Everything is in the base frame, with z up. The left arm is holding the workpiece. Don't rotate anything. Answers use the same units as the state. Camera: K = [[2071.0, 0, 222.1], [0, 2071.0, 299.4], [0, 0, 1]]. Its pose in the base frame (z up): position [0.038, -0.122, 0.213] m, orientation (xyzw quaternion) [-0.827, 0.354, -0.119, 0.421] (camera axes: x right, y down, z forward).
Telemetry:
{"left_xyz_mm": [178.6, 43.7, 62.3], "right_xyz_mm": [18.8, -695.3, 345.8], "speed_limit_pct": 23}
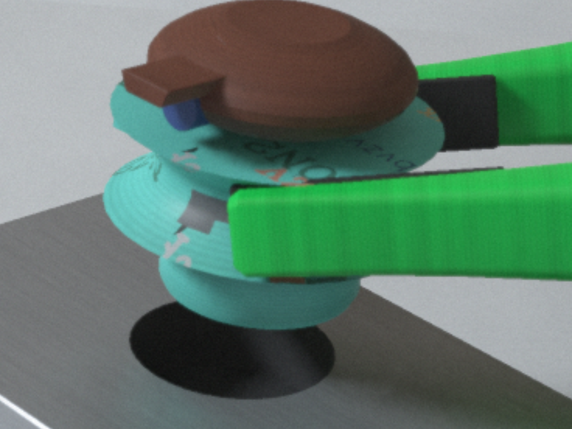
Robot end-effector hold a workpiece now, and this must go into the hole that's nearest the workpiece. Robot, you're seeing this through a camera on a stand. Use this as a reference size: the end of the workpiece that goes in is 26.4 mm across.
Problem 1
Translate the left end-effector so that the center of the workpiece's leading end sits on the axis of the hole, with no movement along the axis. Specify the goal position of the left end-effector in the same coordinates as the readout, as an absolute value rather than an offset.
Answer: [173.7, 42.3, 63.6]
